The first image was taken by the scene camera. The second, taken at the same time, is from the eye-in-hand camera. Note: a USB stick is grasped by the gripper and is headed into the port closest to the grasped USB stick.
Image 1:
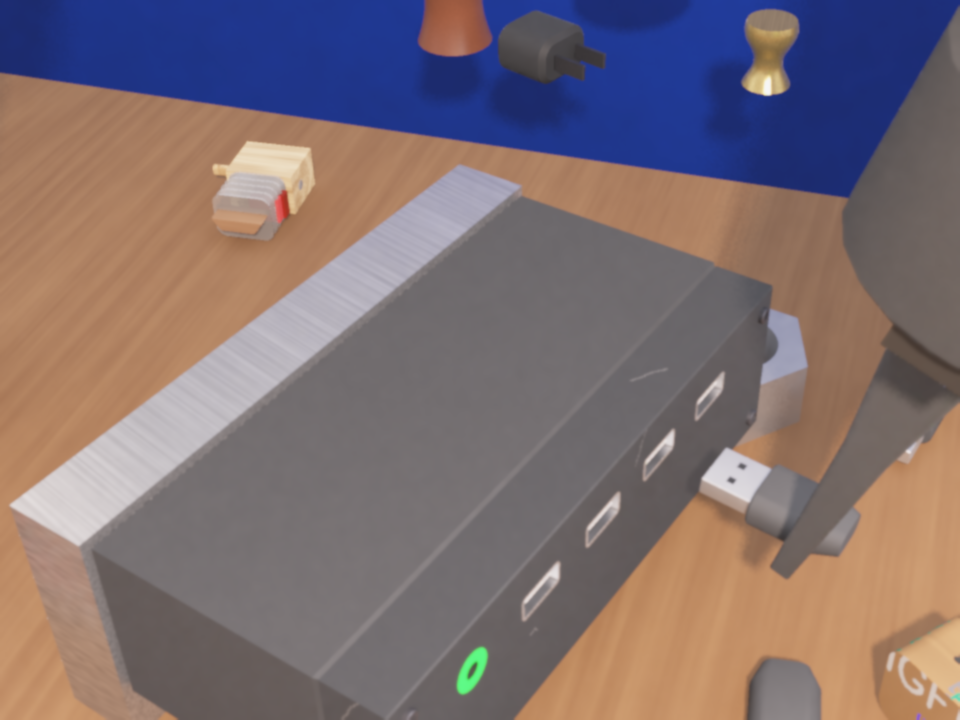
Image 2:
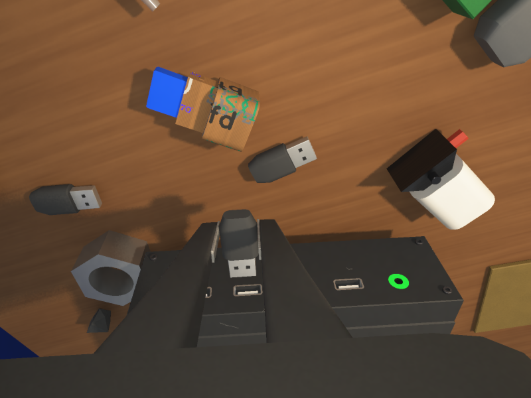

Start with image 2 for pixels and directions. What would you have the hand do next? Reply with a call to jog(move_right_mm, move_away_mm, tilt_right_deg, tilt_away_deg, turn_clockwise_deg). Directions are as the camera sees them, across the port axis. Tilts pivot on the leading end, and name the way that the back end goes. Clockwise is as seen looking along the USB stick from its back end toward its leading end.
jog(1.4, 0.9, 0, -5, 0)
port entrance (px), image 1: (659, 454)
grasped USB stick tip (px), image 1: (712, 469)
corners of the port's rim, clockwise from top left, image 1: (673, 430), (671, 447), (644, 479), (645, 462)
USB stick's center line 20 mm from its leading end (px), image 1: (793, 508)
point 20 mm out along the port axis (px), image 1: (738, 488)
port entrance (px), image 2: (247, 290)
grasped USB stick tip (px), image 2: (243, 273)
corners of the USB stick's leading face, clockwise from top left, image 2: (230, 271), (256, 269), (256, 276), (230, 277)
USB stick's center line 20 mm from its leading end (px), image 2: (239, 239)
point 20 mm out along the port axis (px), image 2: (245, 261)
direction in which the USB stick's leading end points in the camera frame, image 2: [0.05, 0.85, 0.52]
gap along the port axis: 13 mm
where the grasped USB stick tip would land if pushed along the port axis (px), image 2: (245, 291)
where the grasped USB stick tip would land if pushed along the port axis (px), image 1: (662, 448)
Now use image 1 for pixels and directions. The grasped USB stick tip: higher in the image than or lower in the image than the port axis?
higher
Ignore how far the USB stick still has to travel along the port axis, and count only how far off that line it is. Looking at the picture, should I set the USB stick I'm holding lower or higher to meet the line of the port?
lower
